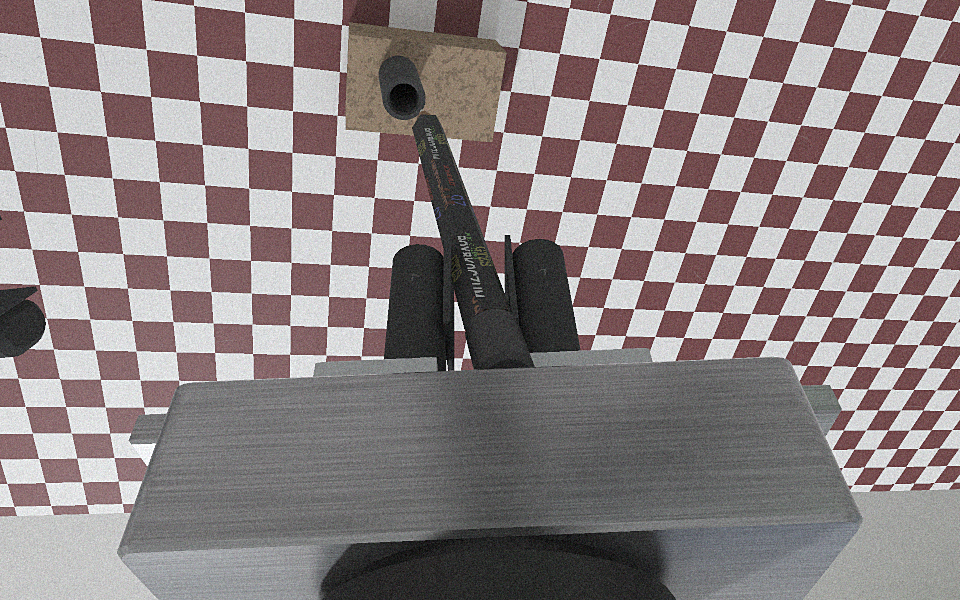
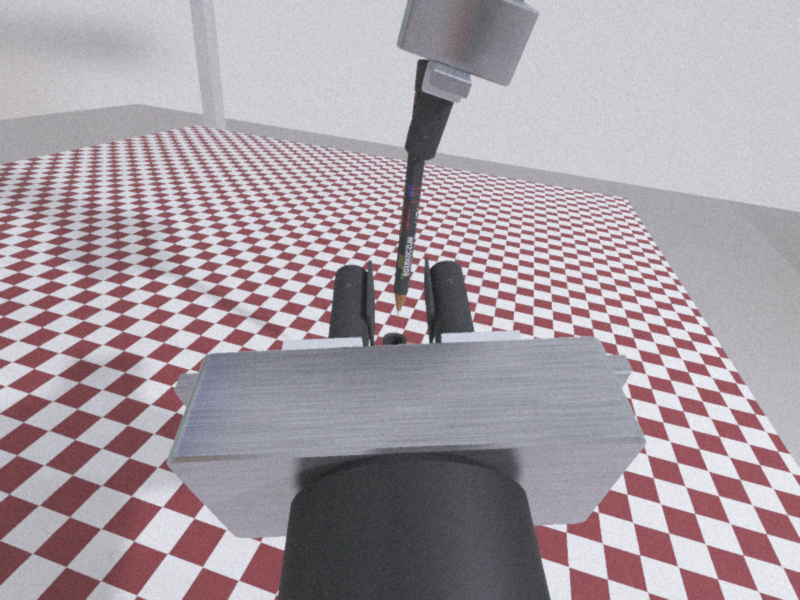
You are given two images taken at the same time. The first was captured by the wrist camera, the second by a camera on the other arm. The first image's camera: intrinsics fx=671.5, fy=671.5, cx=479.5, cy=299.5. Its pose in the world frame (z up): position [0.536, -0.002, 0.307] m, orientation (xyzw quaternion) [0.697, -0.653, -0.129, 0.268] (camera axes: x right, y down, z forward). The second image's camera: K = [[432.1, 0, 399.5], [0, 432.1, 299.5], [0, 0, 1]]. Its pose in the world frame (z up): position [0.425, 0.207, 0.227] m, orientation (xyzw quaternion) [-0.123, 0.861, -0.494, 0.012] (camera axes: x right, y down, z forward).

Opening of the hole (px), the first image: [404, 98]
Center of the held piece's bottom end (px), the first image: [422, 110]
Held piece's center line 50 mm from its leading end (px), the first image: [438, 163]
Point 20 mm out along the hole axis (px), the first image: [408, 115]
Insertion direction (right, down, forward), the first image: [-0.17, -0.54, 0.82]
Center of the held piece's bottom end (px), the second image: [398, 315]
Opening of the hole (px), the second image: [394, 339]
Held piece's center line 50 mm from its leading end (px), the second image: [406, 246]
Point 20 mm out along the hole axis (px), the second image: [397, 314]
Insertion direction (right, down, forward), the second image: [-0.10, 0.85, 0.51]
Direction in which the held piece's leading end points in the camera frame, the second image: [-0.10, 0.85, 0.51]
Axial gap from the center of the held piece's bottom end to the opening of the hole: 15.6 mm
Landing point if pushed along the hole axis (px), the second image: [395, 334]
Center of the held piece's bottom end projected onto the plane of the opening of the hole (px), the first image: [417, 97]
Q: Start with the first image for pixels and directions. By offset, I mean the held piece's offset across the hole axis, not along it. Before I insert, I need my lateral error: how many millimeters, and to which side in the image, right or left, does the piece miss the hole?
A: 5.0 mm, right
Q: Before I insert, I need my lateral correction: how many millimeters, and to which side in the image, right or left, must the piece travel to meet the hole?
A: 5.0 mm, left
